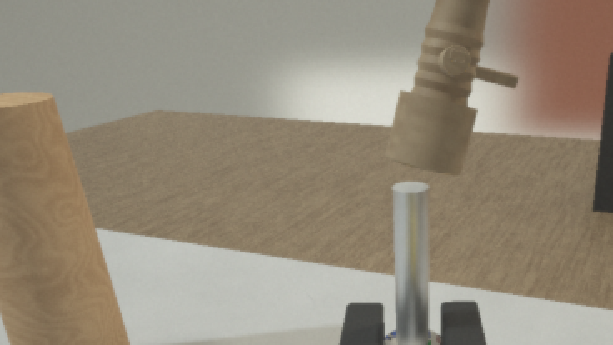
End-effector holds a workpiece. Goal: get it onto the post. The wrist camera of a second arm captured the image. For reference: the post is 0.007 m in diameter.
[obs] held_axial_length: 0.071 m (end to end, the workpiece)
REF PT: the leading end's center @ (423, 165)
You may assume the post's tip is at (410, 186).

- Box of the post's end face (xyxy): [392, 181, 428, 192]
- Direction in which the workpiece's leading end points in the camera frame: [-0.23, 0.94, 0.26]
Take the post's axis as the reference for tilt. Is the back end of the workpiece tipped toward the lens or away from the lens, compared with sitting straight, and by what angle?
Away from the lens, 10°
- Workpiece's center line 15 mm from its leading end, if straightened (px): (423, 82)
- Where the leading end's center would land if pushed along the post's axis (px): (423, 191)
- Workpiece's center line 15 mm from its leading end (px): (443, 84)
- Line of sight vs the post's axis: 72 deg
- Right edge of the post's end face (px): (428, 186)
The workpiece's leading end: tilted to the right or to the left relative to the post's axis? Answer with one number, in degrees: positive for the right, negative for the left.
-14
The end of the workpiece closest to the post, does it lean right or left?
It leans left.
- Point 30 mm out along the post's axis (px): (408, 20)
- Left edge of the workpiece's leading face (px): (385, 156)
